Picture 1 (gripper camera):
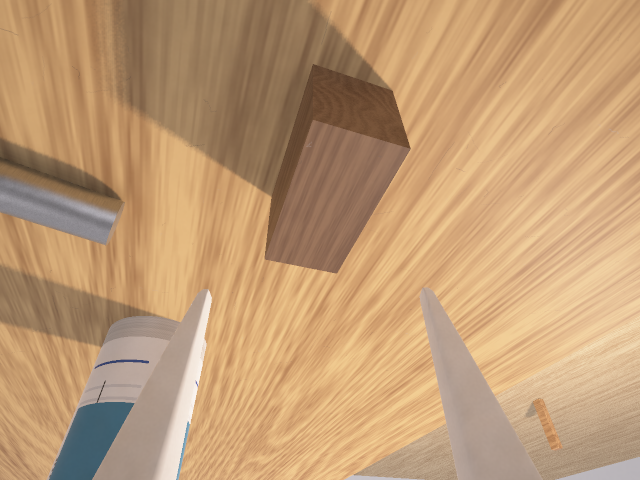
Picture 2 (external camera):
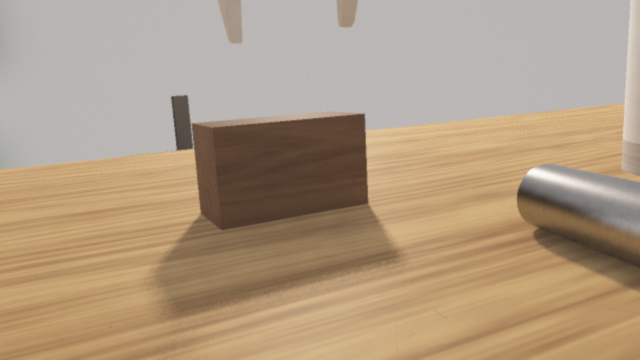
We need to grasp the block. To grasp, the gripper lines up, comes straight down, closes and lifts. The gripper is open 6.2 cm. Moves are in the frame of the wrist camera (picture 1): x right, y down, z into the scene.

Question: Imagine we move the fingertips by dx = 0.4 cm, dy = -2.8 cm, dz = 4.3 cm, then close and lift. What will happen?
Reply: It's held firmly, and lifts cleanly.

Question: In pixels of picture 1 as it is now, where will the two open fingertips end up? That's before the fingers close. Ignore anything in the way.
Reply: (250, 209) and (402, 208)

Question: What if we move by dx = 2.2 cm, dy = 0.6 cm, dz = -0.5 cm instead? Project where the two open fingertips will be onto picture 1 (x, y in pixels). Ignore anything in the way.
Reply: (284, 316) and (504, 314)

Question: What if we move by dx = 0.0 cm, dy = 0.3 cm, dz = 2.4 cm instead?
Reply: (229, 292) and (403, 291)
